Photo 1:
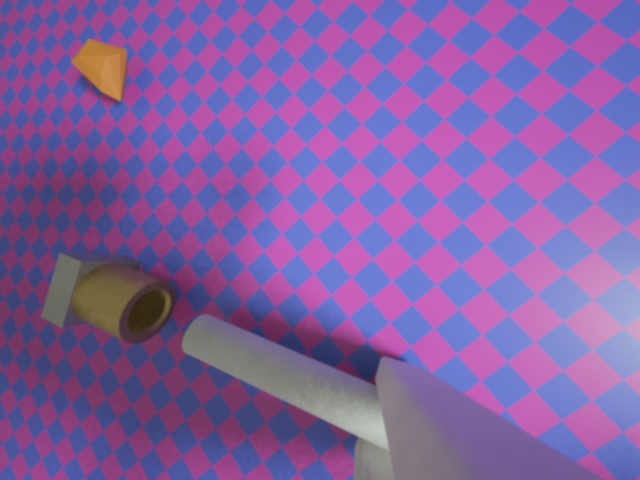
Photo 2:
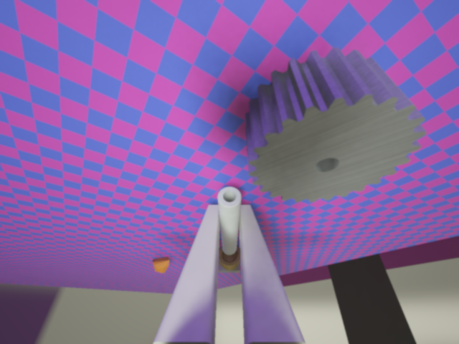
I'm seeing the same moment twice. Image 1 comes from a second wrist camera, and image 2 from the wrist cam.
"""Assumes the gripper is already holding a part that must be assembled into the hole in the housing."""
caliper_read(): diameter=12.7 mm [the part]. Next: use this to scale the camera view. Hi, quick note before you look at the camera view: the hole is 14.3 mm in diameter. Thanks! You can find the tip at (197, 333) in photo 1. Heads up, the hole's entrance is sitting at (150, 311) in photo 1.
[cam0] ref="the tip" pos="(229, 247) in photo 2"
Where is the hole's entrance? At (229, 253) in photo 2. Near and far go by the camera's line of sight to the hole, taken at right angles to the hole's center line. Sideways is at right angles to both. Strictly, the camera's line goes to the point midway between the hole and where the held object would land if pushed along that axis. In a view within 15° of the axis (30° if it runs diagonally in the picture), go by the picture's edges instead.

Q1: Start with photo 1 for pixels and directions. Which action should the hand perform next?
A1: It's lined up and straight, so slide it straight in.
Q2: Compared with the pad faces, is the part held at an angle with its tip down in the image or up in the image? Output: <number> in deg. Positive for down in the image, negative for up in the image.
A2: -0.1
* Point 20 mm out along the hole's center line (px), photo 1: (197, 333)
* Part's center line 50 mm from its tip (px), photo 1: (346, 400)
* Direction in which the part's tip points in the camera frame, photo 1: [-0.92, -0.27, 0.28]
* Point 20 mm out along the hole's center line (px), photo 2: (229, 247)
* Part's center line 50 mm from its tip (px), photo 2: (229, 225)
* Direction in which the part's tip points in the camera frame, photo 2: [0.00, 0.60, 0.80]
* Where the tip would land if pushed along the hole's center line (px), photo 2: (229, 253)
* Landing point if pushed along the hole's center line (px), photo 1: (150, 311)
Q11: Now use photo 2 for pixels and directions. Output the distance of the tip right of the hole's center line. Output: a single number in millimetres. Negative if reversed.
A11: 0
